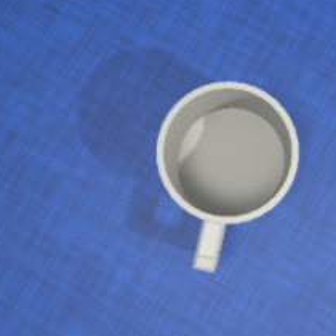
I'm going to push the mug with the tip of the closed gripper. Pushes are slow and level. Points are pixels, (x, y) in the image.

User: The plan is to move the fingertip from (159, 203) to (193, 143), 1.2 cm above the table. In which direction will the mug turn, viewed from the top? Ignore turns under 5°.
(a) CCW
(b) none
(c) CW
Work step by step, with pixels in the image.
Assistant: In the image, it goes mostly up.
The center of mass is at (228, 167).
The push's line passes left of the center of mass.
Pushing up, left of the center of mass, turns it clockwise.
Answer: c
